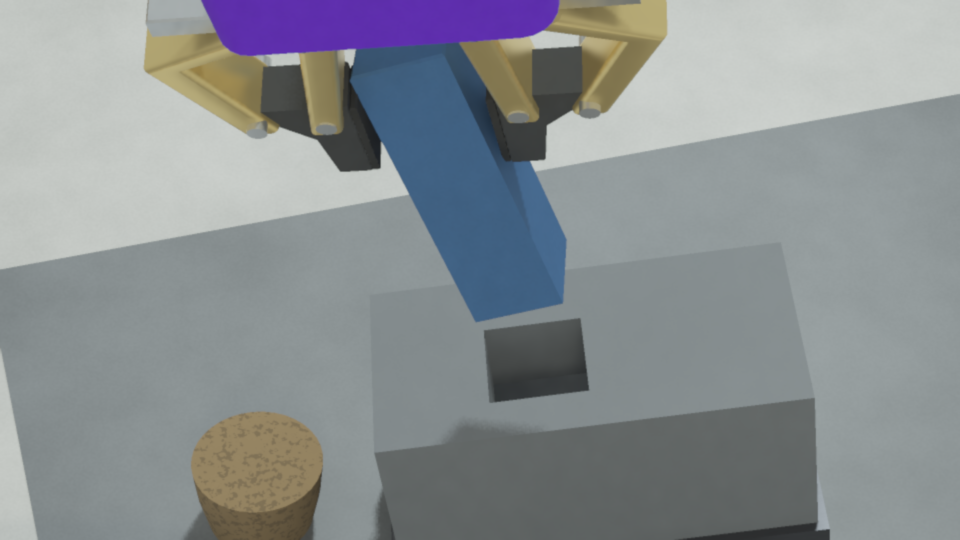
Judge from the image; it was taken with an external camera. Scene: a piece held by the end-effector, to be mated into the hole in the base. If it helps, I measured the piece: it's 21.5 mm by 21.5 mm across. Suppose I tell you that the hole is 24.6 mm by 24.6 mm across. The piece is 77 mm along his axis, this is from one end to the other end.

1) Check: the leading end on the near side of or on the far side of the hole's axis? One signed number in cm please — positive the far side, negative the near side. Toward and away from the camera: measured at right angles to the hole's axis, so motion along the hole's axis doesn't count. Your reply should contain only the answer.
-0.55

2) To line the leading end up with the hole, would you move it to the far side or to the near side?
far side

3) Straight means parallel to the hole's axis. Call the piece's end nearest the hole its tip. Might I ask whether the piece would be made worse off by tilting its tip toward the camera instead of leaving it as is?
Yes

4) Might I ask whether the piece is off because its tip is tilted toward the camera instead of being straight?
Yes

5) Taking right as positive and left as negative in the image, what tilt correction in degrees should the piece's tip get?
-13°

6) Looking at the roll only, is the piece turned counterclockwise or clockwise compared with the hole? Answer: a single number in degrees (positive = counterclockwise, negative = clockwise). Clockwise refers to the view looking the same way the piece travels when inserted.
-7

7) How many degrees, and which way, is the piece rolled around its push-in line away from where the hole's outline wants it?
7° clockwise.

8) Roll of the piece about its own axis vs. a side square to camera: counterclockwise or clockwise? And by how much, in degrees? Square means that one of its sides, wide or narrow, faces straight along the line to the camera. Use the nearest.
clockwise, 21°
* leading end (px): (522, 282)
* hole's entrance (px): (535, 359)
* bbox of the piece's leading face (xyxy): [479, 243, 565, 321]
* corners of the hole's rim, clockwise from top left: (483, 330), (580, 317), (589, 390), (489, 403)
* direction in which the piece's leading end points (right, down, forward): [0.35, 0.69, 0.63]
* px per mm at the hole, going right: 4.0
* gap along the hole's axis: 3.31 cm
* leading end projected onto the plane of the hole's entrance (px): (537, 376)
